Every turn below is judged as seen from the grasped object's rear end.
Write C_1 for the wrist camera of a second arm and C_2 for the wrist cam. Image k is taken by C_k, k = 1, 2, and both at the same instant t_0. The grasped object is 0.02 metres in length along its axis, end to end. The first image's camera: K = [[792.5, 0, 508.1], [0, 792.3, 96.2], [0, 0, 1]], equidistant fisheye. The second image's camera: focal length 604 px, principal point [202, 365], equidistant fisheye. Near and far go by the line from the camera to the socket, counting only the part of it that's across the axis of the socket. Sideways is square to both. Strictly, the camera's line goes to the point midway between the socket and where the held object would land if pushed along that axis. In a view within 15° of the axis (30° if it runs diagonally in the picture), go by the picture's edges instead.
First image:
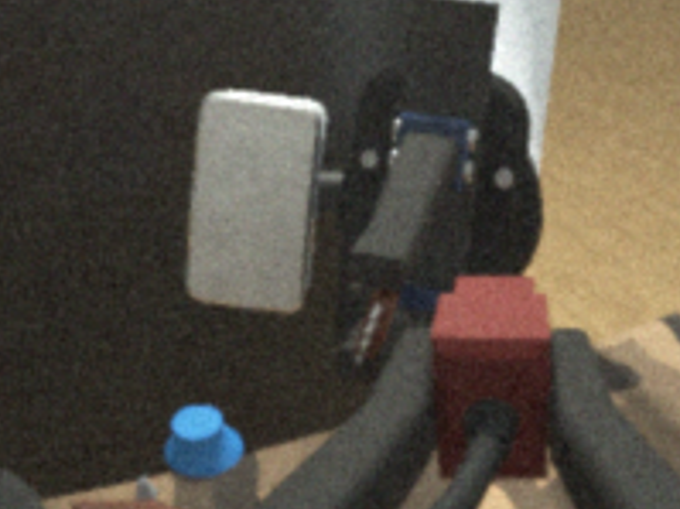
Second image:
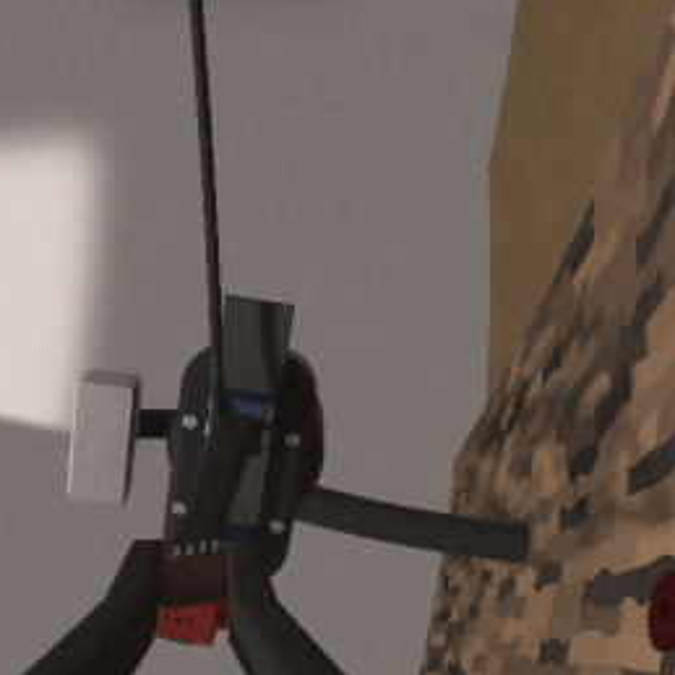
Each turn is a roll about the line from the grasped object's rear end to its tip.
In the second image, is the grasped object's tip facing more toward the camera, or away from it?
away
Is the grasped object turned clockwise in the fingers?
no
